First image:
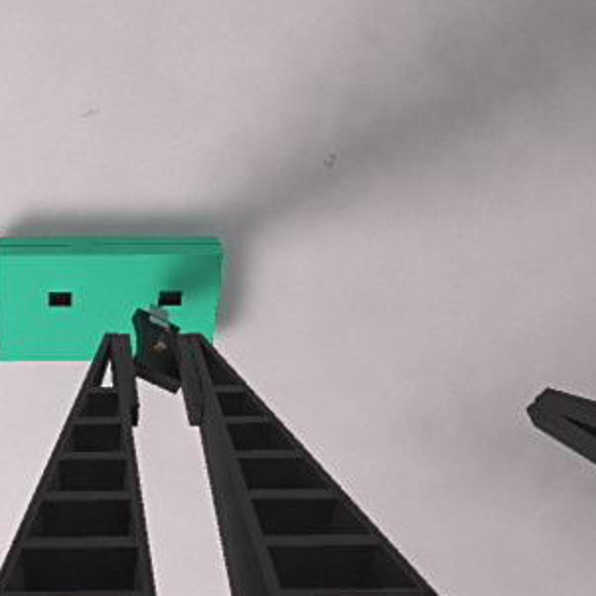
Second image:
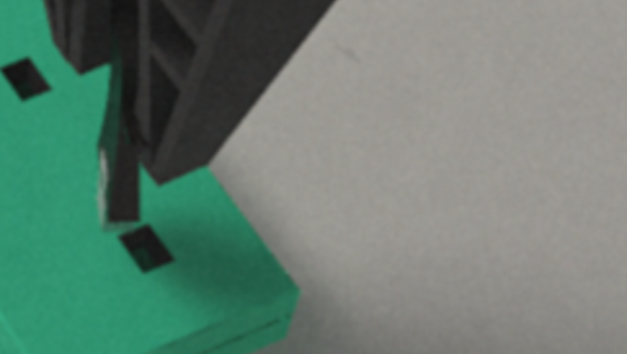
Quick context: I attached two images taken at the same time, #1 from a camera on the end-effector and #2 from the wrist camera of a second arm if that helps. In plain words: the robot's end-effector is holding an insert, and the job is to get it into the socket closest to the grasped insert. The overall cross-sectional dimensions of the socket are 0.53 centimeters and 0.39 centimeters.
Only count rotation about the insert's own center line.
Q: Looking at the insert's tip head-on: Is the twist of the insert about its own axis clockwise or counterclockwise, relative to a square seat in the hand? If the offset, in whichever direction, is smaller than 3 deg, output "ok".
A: Counterclockwise
